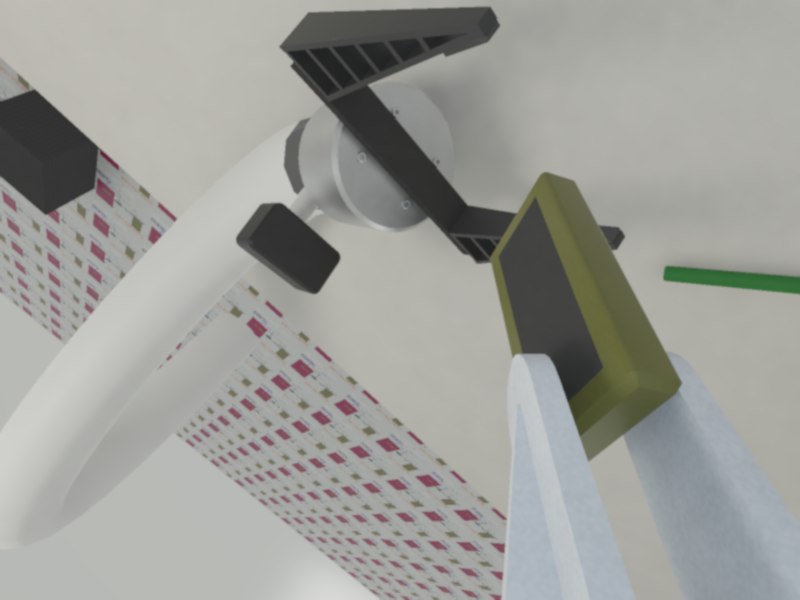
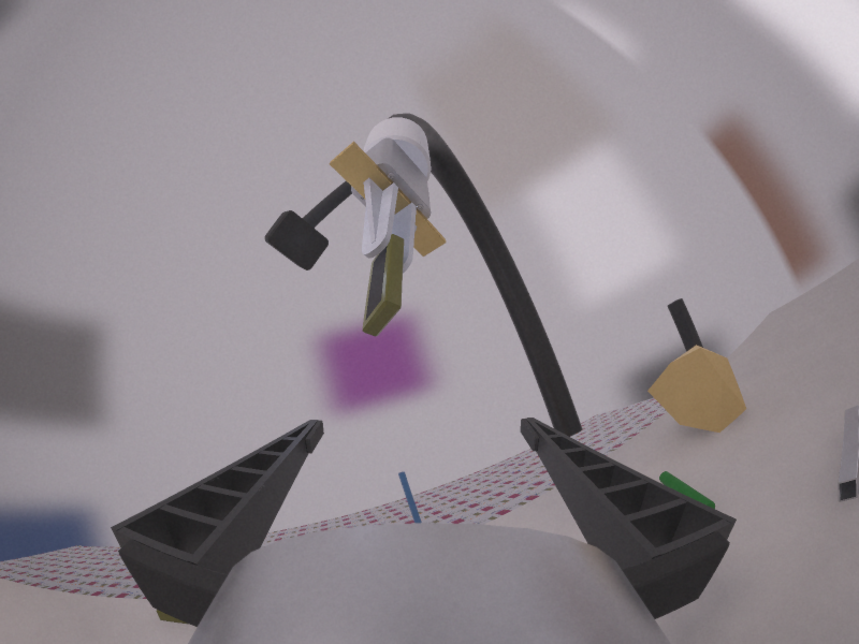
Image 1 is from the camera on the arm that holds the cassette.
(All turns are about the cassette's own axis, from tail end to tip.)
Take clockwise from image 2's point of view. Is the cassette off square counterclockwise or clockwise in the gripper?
counterclockwise

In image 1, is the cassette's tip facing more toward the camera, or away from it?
away

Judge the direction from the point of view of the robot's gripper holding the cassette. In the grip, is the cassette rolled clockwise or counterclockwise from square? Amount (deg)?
clockwise, 20°

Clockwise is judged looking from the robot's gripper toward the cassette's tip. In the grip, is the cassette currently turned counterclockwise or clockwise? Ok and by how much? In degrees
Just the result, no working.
clockwise, 20°
